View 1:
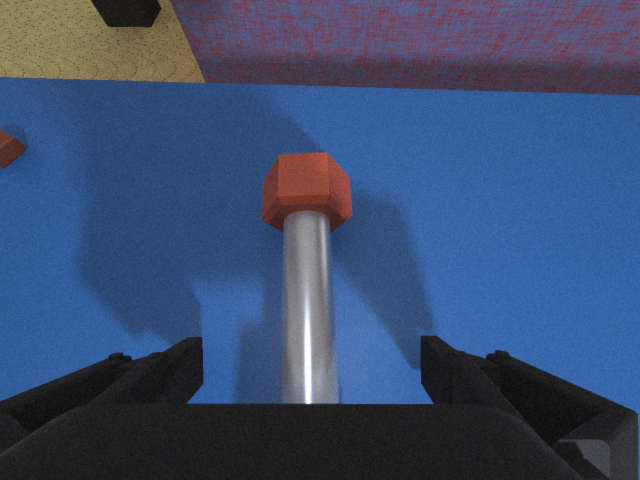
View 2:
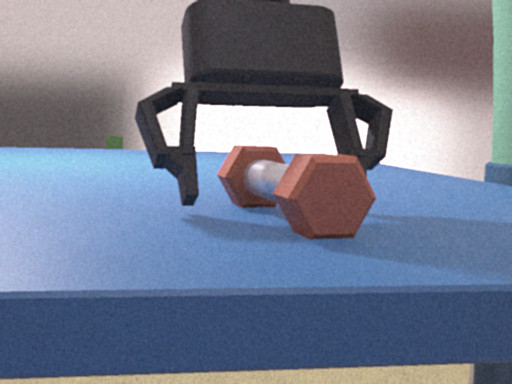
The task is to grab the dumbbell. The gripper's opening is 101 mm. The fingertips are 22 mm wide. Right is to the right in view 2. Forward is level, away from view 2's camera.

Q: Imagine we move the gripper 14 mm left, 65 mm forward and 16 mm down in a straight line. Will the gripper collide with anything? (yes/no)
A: yes
